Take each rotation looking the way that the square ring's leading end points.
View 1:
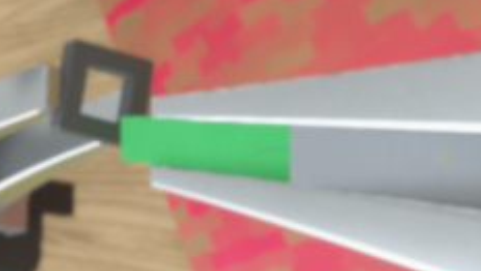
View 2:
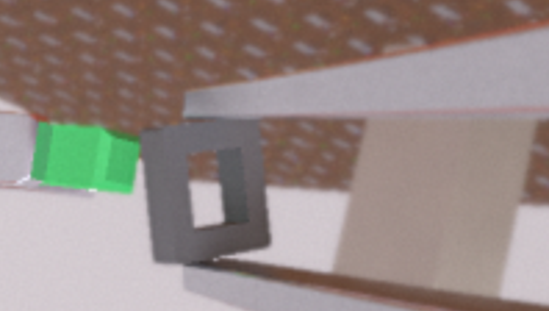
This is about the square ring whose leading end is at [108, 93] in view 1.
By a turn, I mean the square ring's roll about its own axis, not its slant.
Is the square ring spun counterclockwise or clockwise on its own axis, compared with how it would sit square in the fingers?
Counterclockwise
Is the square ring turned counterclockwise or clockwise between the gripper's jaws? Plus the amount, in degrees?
4° counterclockwise
